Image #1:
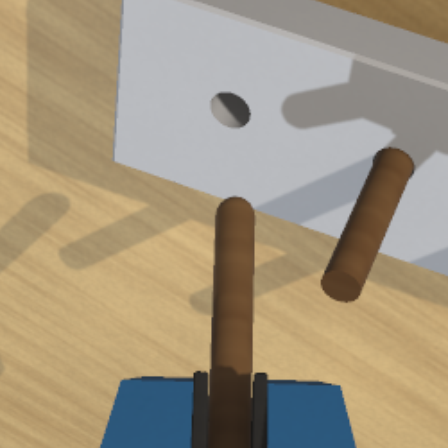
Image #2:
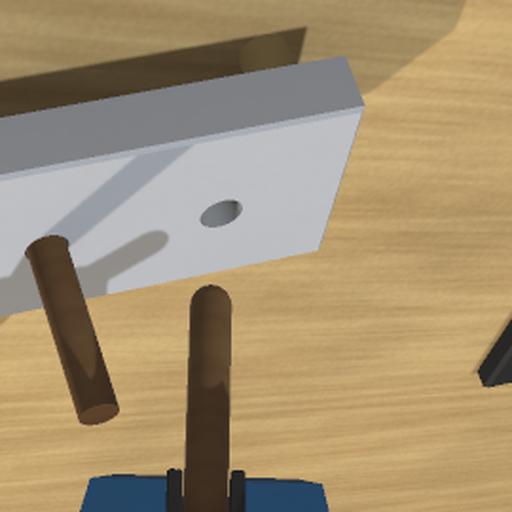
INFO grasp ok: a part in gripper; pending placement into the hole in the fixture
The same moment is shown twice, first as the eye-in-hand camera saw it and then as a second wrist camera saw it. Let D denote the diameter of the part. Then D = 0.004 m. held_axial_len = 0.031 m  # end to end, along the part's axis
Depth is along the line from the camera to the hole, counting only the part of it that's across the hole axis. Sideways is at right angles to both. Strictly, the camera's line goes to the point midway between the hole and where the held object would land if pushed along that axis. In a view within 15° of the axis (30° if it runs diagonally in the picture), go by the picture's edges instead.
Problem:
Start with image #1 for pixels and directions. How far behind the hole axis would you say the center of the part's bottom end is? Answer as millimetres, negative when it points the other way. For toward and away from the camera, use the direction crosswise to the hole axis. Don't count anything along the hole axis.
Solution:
+1

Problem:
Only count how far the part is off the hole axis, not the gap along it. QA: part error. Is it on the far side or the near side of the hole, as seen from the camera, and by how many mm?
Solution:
Far side, 1 mm

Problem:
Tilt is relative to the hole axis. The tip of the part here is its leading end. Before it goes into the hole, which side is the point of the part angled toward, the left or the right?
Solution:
It's angled toward the left.

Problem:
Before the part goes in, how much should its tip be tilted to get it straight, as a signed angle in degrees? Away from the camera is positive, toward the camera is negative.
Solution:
+2.1°
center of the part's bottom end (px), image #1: (235, 201)
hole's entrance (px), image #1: (230, 110)
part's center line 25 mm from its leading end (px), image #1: (230, 412)
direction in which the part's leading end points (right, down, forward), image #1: [0.02, -0.89, 0.45]
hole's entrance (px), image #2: (221, 213)
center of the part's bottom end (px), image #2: (211, 289)
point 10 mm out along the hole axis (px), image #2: (251, 298)
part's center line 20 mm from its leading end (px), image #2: (206, 465)
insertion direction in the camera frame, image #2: [-0.30, -0.91, 0.29]
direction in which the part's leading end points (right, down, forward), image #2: [0.02, -0.89, 0.45]
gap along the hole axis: 10 mm
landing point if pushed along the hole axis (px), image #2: (182, 206)
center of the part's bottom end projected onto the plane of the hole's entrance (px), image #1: (266, 143)
